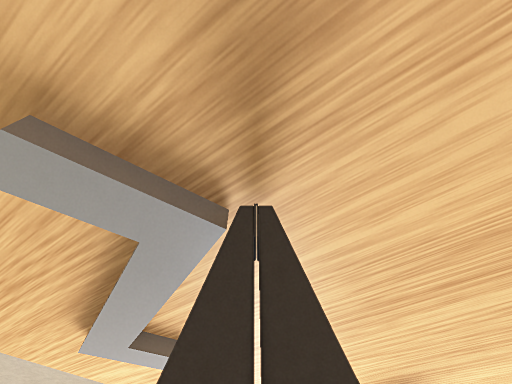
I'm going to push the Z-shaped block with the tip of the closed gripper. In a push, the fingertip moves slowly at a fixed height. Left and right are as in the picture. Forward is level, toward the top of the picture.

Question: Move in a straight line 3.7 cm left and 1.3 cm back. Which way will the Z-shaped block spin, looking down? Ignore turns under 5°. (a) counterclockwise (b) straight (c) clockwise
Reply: a

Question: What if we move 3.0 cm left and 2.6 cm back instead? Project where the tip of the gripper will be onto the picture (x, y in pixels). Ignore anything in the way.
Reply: (195, 255)

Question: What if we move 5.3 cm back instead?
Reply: (256, 285)

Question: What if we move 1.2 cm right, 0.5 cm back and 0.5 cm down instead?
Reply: (282, 216)
